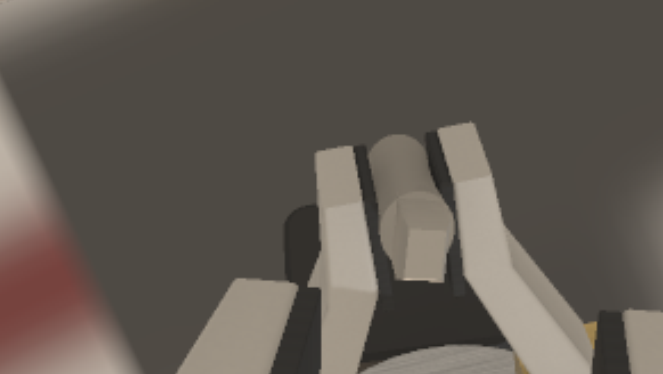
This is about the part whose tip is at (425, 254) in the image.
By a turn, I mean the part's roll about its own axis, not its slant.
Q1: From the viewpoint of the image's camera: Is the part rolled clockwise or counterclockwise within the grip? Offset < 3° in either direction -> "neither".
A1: clockwise

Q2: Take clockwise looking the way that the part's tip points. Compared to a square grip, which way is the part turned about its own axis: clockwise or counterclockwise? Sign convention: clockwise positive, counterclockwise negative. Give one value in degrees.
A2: -15

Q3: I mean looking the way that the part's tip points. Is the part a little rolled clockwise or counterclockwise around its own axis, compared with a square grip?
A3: counterclockwise

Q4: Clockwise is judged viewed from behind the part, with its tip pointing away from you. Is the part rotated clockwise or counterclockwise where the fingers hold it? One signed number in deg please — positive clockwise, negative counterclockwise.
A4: -15
